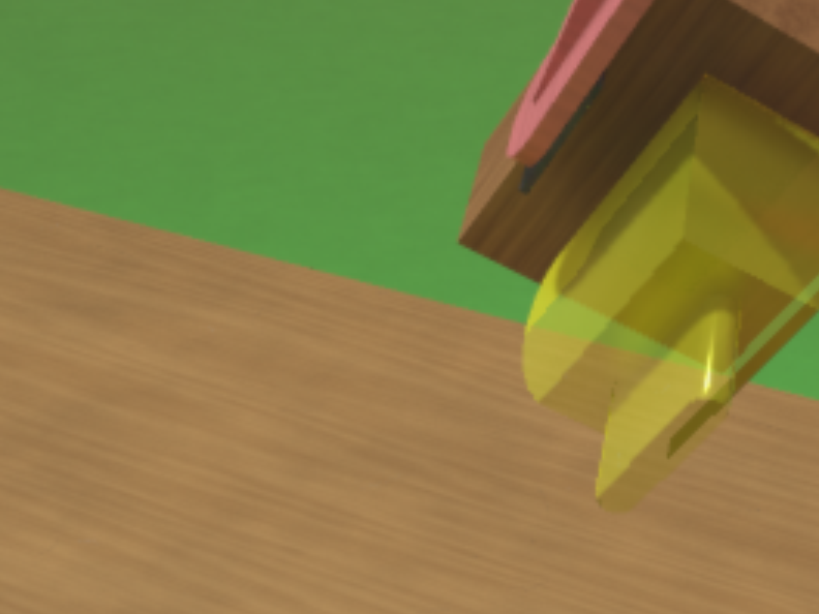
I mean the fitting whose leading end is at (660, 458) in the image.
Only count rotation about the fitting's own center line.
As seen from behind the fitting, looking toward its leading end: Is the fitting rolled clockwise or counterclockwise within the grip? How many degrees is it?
counterclockwise, 2°
